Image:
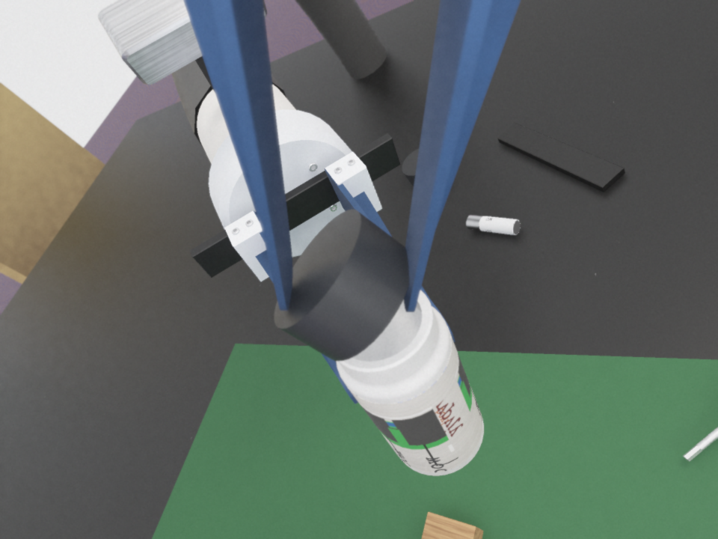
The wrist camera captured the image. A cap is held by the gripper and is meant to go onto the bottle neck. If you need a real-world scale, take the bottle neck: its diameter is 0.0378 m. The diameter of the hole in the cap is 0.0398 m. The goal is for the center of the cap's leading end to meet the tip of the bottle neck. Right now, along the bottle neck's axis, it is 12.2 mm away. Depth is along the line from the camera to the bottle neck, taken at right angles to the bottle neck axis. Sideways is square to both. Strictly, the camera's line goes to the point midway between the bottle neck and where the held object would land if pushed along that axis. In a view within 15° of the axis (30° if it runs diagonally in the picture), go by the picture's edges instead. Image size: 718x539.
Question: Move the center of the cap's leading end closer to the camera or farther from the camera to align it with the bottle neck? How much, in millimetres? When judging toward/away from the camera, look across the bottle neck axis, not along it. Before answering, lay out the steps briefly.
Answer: Leading end at x=366, y=301, bottle neck at x=378, y=322
Gap along the axis ≈ 12.2 mm
Pushed straight on, it lands at x=378, y=323
Its miss has a component of 0.7 px closer to the camera
Scale that way ≈ 2.22 px/mm
Offset = 0.7 / 2.22 = 0.3 mm
Answer: 0.3 mm farther

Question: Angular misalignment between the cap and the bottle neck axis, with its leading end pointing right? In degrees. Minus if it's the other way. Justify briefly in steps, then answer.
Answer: Leading end at x=366, y=301
20 mm back along its center line: x=318, y=268
If it were straight, that would be at x=344, y=261
The difference has a component of 27.2 px left
At about 3.28 px/mm, that's 27.2 / 3.28 = 8.3 mm
Its tail end leans asin(8.3 / 20) = 25° that way, so its leading end points right
Answer: 25

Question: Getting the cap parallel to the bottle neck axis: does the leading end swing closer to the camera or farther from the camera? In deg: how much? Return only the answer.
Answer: 19 degrees farther

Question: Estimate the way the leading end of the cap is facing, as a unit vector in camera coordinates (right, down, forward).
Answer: [0.76, 0.53, 0.37]

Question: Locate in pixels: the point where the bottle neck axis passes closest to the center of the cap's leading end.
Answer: x=366, y=300
